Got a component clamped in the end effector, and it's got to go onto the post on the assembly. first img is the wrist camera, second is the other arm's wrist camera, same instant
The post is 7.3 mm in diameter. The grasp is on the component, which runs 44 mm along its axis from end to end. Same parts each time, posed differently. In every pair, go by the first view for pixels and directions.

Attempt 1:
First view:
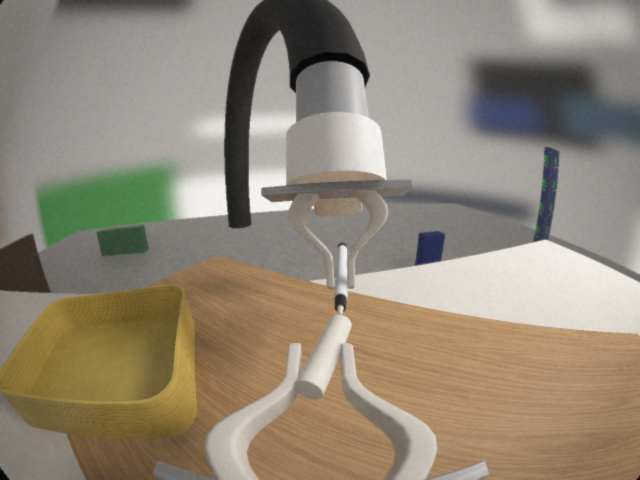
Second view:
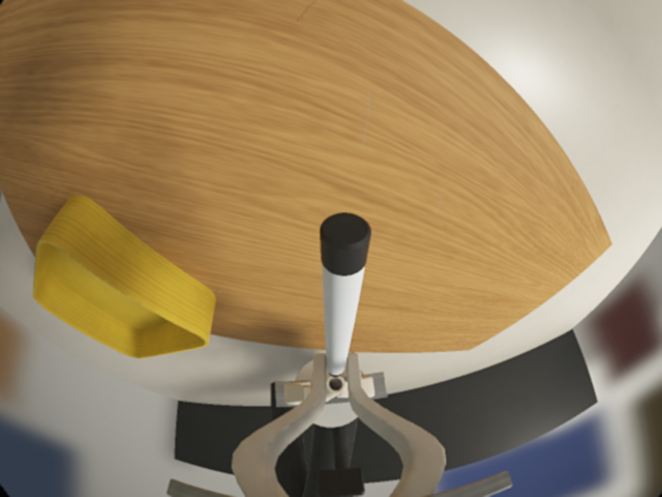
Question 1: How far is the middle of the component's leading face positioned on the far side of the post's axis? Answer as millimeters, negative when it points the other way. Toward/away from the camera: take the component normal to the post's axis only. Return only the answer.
-3
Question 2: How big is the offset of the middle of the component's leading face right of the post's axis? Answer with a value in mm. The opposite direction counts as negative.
0
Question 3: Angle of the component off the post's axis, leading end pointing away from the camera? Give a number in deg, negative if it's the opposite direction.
1
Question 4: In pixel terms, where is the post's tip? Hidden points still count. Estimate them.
(340,314)

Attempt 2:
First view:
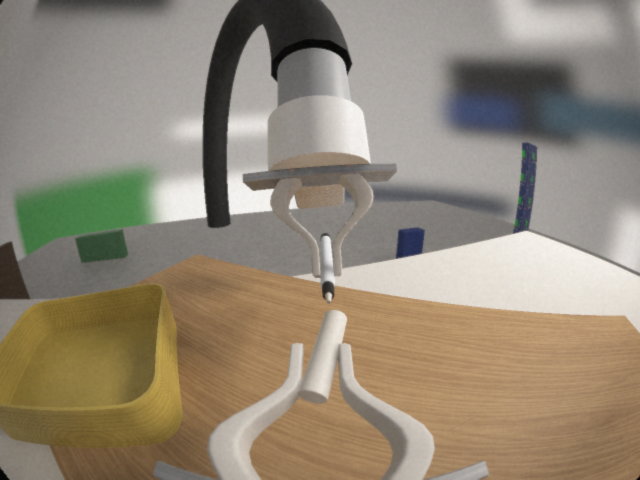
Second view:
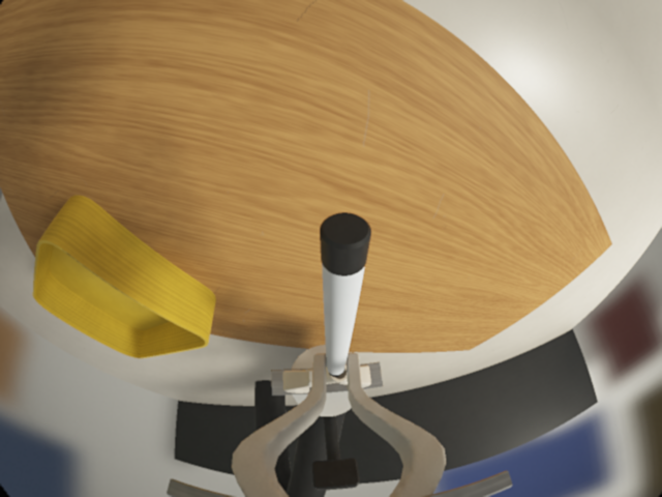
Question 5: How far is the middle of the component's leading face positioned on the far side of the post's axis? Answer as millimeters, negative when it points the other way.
3
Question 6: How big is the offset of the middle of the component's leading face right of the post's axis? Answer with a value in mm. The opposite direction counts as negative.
3
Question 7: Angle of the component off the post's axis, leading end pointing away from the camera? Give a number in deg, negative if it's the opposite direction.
-9
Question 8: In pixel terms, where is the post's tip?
(328,302)

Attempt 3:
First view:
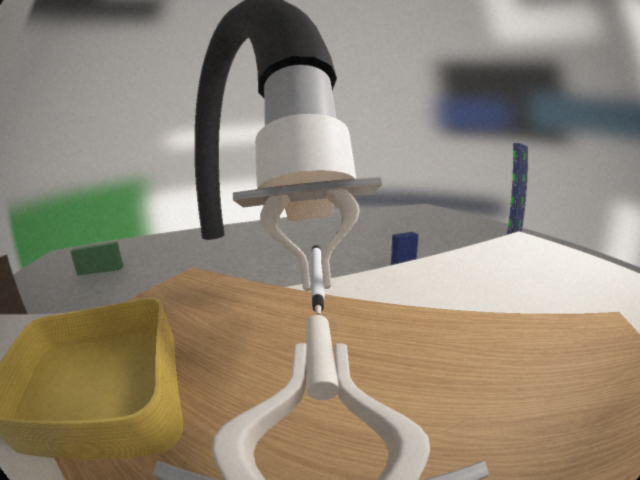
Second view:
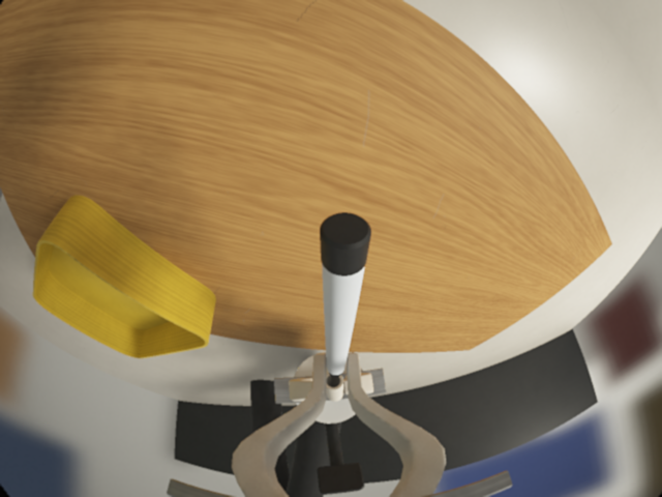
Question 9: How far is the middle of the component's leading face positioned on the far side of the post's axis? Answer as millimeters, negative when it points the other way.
-2
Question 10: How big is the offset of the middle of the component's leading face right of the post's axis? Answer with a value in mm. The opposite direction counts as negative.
-1
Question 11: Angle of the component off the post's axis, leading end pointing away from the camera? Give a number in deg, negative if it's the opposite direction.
2
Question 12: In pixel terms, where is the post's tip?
(318,314)
